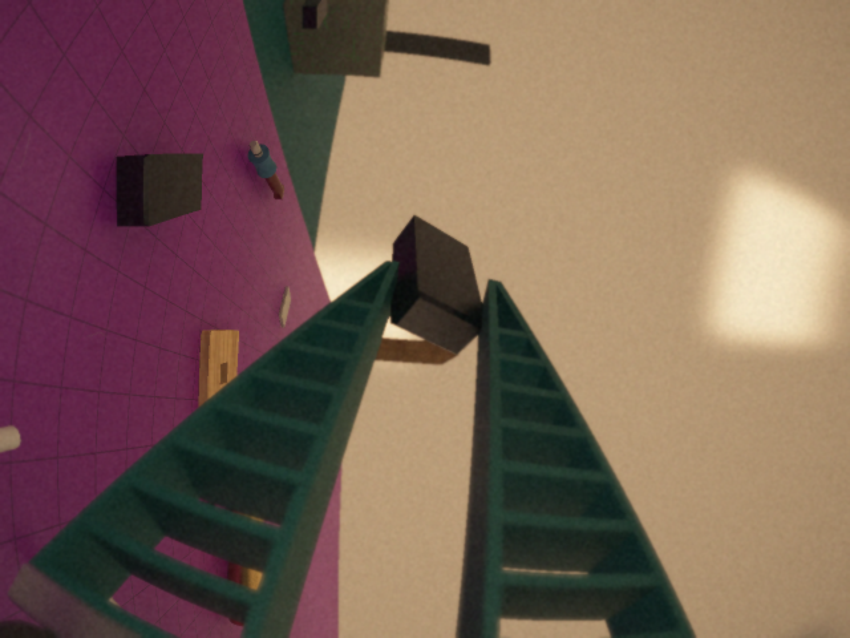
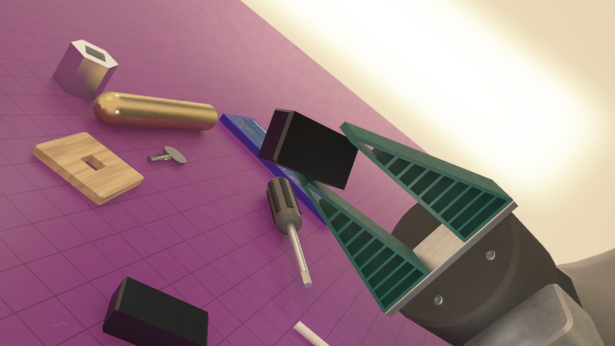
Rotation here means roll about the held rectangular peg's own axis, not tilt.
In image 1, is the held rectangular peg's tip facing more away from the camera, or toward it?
Away
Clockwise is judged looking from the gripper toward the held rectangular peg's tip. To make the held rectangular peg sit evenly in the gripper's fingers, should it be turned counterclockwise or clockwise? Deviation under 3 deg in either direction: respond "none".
Counterclockwise
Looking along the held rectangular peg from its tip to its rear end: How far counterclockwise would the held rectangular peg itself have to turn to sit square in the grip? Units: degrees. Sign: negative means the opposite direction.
-27.5
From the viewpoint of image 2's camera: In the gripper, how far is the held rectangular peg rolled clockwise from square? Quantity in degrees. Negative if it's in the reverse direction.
-27.5
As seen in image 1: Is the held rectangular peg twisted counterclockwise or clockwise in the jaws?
Clockwise
